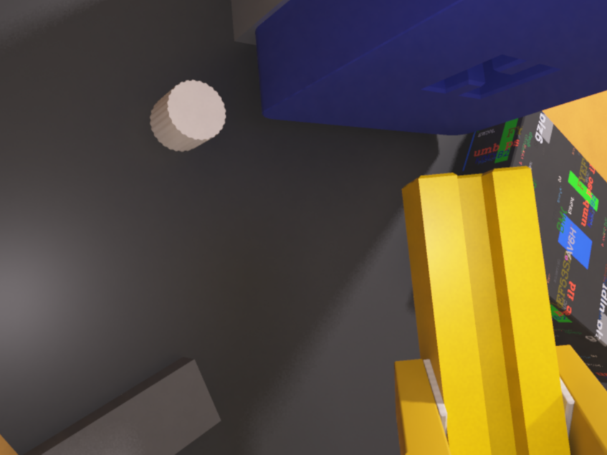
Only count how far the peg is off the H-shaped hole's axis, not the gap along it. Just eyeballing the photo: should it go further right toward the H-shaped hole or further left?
It should go further right.
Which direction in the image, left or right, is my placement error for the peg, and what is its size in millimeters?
Left, 11 mm
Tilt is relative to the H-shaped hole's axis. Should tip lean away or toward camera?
away
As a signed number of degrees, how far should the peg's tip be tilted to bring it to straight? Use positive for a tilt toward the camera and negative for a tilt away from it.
-2.3°
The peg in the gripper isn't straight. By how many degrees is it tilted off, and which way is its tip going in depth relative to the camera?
2.3°, tip toward the camera
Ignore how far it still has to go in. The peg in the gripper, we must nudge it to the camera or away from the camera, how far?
Away from the camera, 20 mm.
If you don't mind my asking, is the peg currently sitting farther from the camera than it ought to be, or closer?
closer
